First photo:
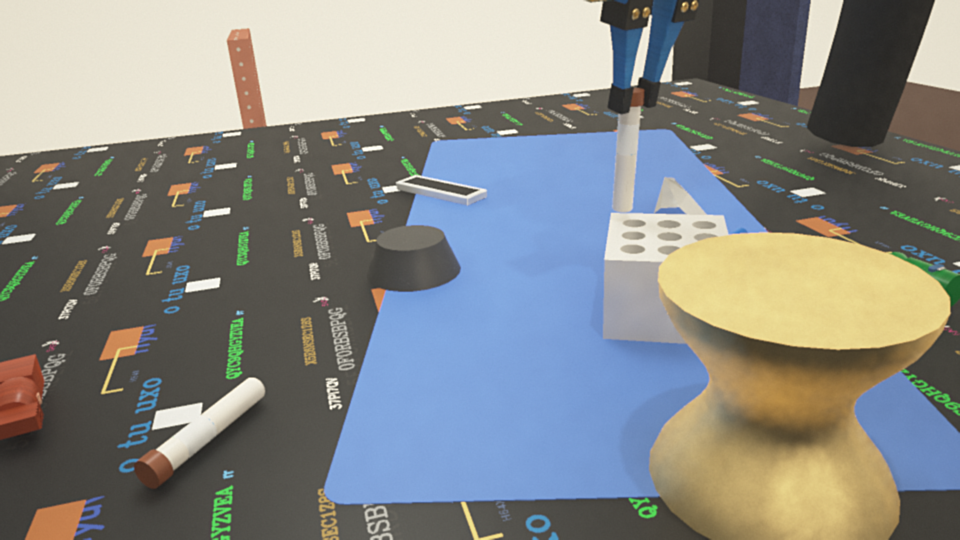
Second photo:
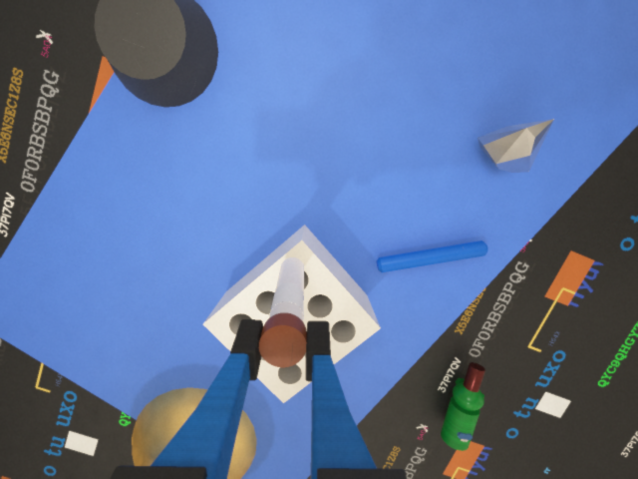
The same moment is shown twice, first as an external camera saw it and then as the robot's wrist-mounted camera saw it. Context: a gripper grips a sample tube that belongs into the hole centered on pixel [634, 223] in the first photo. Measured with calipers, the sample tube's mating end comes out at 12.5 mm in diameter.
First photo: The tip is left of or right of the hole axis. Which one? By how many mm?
Left, 7.8 mm

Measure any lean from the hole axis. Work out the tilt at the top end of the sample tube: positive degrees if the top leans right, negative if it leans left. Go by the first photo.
+2.6°

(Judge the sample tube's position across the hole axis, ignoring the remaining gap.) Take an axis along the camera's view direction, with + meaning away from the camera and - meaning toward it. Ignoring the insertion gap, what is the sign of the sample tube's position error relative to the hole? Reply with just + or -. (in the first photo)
+

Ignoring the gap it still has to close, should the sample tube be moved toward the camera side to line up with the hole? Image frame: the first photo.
Yes
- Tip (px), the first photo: (622, 209)
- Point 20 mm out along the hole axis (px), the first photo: (635, 192)
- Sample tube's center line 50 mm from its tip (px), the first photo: (628, 131)
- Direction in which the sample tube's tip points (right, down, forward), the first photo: [0.02, 0.91, 0.42]
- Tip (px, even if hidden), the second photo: (292, 267)
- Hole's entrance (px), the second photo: (295, 280)
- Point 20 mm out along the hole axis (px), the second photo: (293, 293)
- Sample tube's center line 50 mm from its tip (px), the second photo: (287, 311)
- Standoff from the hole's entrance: 7.2 mm
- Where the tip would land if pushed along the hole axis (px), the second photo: (293, 264)
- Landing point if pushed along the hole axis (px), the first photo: (621, 220)

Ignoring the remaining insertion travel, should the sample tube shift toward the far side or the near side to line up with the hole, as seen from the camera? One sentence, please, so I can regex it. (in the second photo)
It should shift toward the far side.

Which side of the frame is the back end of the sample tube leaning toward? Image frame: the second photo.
Right

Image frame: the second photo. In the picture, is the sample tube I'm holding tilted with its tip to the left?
Yes
